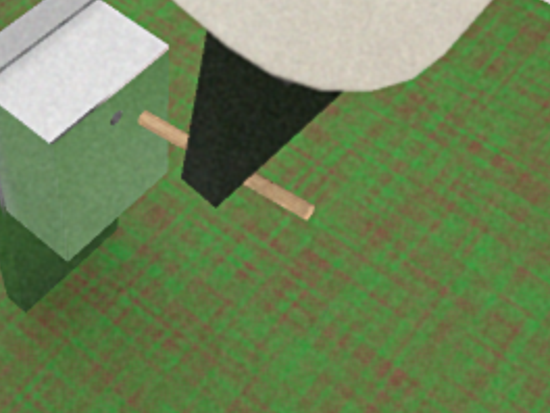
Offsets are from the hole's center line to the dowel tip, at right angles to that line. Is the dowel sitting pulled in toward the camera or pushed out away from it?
Pulled in toward the camera, 6 mm.

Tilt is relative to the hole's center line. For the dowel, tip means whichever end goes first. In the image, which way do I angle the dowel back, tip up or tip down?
Tip up

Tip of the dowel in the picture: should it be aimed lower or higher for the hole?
higher

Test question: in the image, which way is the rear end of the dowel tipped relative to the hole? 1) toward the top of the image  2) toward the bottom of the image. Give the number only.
1

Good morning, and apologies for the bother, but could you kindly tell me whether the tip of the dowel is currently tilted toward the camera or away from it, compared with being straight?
Away

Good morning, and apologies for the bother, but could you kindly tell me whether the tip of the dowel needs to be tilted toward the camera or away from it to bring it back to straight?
Toward

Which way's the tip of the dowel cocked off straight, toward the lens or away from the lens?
Away

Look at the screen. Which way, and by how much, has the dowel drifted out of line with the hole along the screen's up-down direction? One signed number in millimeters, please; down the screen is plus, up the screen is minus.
-4 mm
